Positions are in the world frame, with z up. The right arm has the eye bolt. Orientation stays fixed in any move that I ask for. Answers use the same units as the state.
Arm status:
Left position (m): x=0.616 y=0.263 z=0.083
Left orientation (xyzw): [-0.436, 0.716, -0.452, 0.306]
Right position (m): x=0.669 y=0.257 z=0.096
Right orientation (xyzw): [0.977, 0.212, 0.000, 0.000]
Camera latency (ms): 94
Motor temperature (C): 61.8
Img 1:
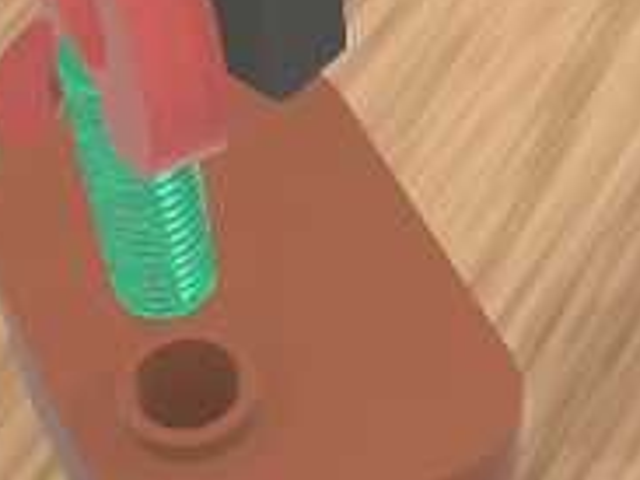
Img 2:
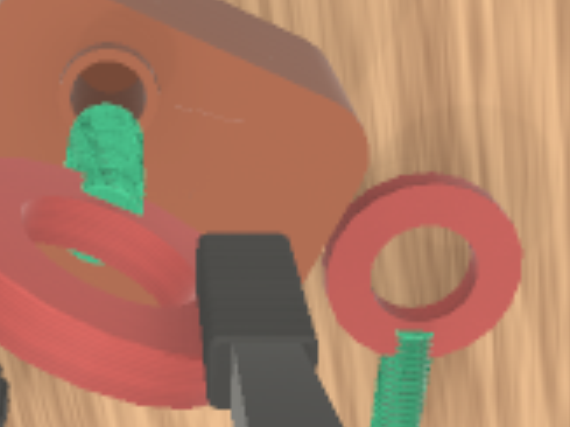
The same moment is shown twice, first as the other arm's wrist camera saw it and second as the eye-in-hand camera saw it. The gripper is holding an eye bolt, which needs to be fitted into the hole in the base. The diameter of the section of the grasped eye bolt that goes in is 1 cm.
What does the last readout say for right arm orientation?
[0.977, 0.212, 0.000, 0.000]
